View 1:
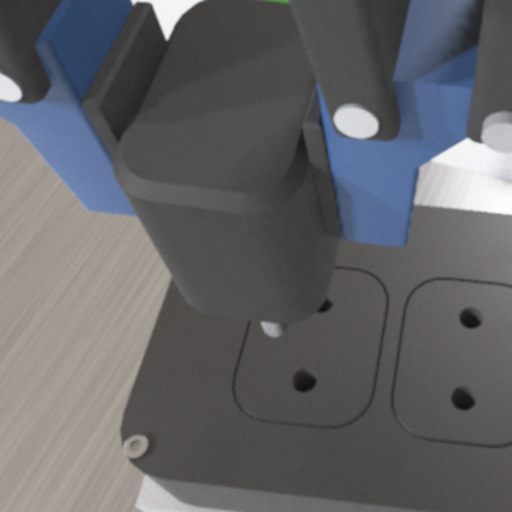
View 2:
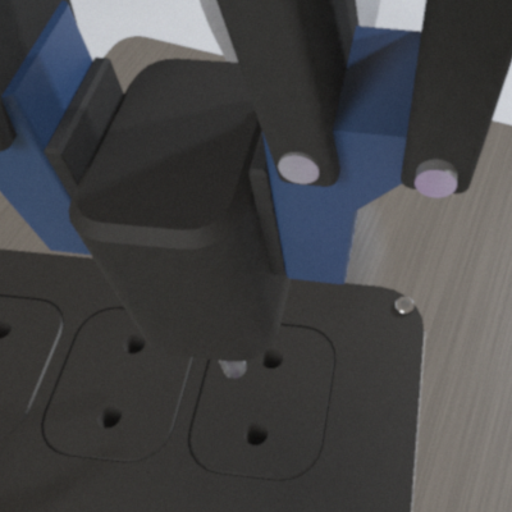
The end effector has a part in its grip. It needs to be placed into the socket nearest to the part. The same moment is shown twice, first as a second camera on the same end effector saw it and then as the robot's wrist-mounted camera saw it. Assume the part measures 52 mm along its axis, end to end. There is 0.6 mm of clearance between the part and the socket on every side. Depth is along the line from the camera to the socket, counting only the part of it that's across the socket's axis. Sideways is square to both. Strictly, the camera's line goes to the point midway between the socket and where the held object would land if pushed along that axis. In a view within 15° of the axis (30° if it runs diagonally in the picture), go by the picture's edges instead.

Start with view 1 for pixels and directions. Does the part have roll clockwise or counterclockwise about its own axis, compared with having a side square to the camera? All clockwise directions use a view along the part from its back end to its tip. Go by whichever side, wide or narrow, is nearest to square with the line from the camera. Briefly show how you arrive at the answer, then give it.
Across its tip, its midline runs from (277, 278) to (299, 281)
Square to the camera, that would run from (277, 283) to (299, 276)
So it's rolled about 27° clockwise
Answer: Clockwise

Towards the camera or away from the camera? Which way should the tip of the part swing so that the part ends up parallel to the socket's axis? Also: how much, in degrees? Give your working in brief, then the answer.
If it were straight, the part would be seen about 31° from end-on
It's seen about 29° from end-on
Its back end leans 31 - 29 = 2° towards the camera, so its tip points away from the camera
Answer: 2° towards

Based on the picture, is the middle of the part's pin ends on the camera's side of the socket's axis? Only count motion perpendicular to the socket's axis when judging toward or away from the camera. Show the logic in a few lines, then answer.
View 1: tip at (288, 280), socket at (313, 340)
View 2: tip at (247, 326), socket at (264, 394)
Let g be the gap along the axis, d the offset away from view 1's camera, and s the offset to the right in view 1
s ≈ -1.0 mm
In view 1 it looks 11.9 mm out along the axis: 0.44 g + 0.9 d + 0.01 s = 11.9
In view 2 it looks 13.9 mm out along the axis: 0.4 g - 0.92 d = 13.9
Solving: g = 30.7 mm, d = -1.8 mm
Answer: Yes

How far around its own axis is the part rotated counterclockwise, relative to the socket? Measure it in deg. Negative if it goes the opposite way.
-1

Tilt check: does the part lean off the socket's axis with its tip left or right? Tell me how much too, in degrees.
1° left
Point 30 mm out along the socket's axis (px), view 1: (292, 273)
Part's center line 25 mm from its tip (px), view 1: (267, 205)
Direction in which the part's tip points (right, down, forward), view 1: [-0.03, 0.53, 0.85]
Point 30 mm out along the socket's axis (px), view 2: (245, 336)
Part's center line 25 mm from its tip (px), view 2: (221, 252)
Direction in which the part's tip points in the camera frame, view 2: [0.03, 0.57, 0.82]
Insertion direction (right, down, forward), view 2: [0.00, 0.55, 0.84]
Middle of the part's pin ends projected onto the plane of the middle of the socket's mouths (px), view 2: (266, 387)
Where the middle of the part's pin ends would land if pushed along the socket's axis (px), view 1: (311, 348)
